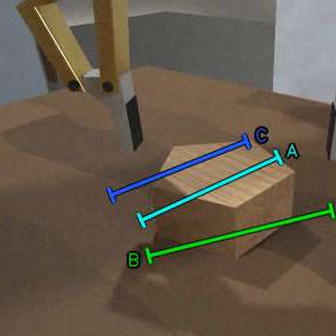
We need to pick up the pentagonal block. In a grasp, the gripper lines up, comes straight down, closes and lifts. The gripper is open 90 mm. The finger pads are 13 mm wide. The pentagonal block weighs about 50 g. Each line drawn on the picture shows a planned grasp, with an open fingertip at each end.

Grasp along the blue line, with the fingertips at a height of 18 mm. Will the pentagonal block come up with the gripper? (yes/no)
no
